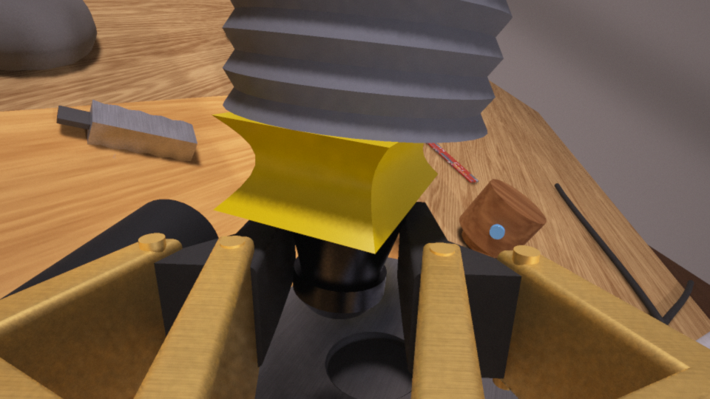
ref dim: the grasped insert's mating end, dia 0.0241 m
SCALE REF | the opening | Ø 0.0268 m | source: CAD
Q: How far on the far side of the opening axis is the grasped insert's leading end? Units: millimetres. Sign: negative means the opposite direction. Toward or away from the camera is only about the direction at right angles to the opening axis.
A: 0
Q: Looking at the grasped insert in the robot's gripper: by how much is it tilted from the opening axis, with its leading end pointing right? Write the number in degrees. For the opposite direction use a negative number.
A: -4.9
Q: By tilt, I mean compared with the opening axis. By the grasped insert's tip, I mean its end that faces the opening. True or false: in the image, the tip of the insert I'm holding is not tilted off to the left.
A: False
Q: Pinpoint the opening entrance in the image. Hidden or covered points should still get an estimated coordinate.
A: (374, 362)
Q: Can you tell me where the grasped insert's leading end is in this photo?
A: (337, 299)
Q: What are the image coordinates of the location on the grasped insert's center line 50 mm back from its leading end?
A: (356, 111)
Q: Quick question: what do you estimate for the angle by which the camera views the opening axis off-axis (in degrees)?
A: 49.0 deg
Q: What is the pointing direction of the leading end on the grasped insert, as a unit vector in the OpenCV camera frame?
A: [-0.10, 0.93, 0.34]
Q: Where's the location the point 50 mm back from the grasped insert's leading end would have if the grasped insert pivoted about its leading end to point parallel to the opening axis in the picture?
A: (337, 110)
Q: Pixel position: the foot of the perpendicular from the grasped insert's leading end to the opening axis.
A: (376, 300)
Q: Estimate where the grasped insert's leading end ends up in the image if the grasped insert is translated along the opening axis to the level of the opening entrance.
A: (337, 361)
